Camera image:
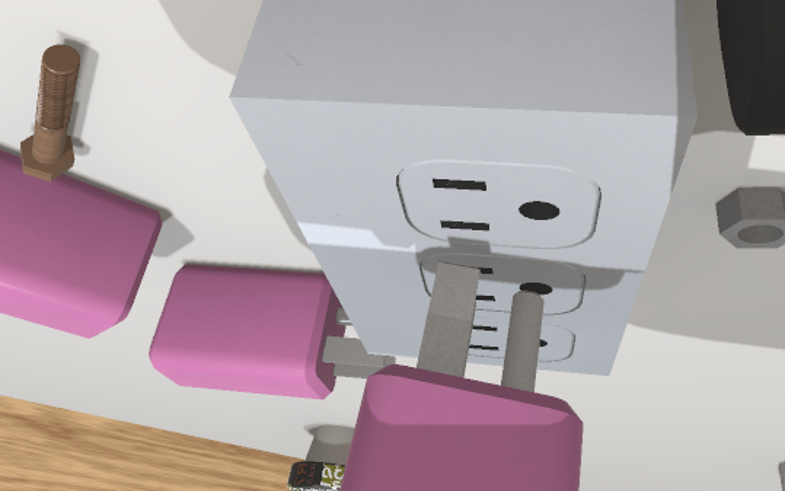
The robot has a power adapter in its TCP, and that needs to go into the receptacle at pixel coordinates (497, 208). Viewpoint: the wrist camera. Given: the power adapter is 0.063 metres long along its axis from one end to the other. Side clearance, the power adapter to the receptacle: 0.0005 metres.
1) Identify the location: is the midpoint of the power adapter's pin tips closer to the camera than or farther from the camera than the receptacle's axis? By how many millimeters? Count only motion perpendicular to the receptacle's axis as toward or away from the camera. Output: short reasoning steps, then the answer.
Leading end at [491, 288], receptacle at [497, 208]
Gap along the axis ≈ 6.1 mm
Pushed straight in, it lands at [493, 251]
Its miss has a component of 43.4 px farther from the camera
Scale that way ≈ 2.86 px/mm
Offset = 43.4 / 2.86 = 15.2 mm
Answer: Farther, 15.2 mm
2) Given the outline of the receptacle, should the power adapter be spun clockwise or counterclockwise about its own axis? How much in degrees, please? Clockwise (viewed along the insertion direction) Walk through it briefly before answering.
Across its leading end, its midline runs from [439, 278] to [543, 298]
Matched to the receptacle, that would run from [439, 280] to [544, 296]
So it's rolled about 5° clockwise
Answer: Counterclockwise, 5°
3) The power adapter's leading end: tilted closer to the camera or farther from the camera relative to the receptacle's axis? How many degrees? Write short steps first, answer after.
Leading end at [491, 288]
20 mm back along its center line: [469, 426]
If it were straight, that would be at [481, 429]
The difference has a component of 0.7 px closer to the camera
At about 1.58 px/mm, that's 0.7 / 1.58 = 0.4 mm
Its rear end leans asin(0.4 / 20) = 1° that way, so its leading end points farther from the camera
Answer: Farther, 1°
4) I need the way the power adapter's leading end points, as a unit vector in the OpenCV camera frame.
[0.20, -0.77, 0.61]
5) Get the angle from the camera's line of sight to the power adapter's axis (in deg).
68°
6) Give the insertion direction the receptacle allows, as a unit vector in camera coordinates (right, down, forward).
[0.11, -0.79, 0.60]
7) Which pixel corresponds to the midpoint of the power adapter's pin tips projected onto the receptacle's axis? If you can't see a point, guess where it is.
[495, 248]
